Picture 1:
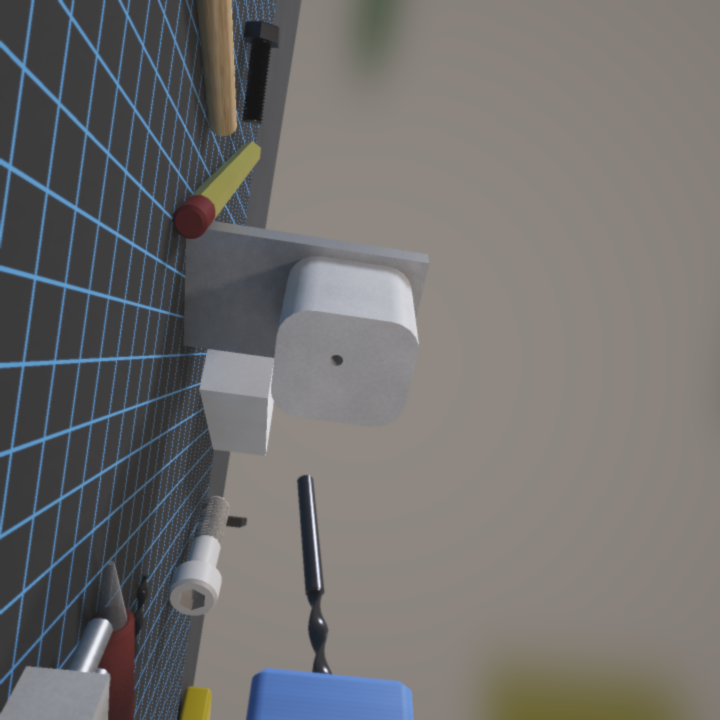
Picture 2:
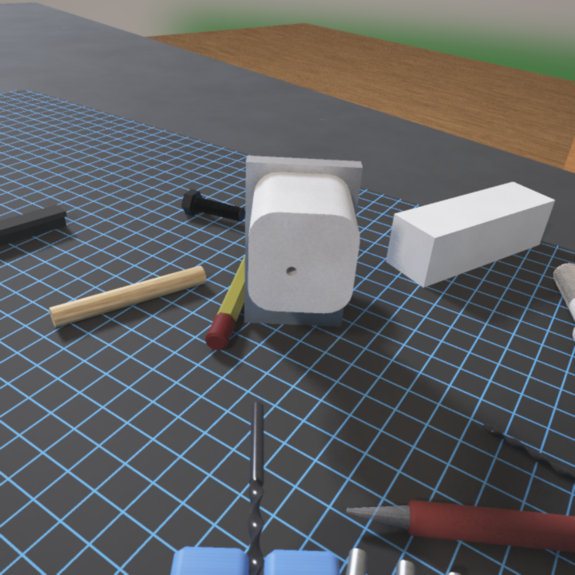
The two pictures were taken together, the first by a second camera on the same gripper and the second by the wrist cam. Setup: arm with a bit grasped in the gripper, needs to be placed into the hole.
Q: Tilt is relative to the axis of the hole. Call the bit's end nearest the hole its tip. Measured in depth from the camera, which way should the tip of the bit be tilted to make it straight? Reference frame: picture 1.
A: Away from the camera

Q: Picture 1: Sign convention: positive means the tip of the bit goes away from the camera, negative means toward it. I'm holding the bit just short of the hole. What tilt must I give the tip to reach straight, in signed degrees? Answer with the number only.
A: 3

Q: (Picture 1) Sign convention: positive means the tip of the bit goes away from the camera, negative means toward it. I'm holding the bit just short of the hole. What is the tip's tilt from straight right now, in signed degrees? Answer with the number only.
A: -3

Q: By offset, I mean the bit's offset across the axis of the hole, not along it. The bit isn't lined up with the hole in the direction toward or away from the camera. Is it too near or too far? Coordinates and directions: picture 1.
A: Too near

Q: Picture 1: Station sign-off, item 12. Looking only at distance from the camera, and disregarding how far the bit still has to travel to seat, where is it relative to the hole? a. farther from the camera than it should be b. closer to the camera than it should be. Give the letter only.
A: b

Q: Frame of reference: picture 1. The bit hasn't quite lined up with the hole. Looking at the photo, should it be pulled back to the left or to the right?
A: It should be pulled back to the right.

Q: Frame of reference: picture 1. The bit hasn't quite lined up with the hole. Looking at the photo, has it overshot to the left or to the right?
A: It has overshot to the left.

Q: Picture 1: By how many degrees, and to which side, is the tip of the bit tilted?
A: 8° to the left
